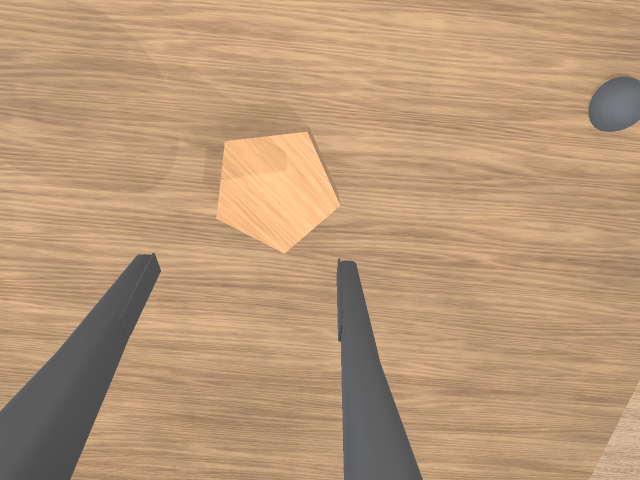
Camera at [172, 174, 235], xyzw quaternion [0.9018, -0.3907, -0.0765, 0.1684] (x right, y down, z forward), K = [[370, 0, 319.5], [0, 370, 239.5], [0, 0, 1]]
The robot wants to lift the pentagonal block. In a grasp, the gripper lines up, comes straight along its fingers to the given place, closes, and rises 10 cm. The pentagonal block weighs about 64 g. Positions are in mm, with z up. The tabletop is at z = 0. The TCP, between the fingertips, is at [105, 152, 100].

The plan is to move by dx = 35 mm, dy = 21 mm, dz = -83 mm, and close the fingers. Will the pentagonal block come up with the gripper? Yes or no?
Yes

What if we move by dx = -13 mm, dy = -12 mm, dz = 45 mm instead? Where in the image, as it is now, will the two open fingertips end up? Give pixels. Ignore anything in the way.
[104, 375] and [339, 382]

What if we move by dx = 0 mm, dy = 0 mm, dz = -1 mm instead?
[159, 260] and [337, 265]
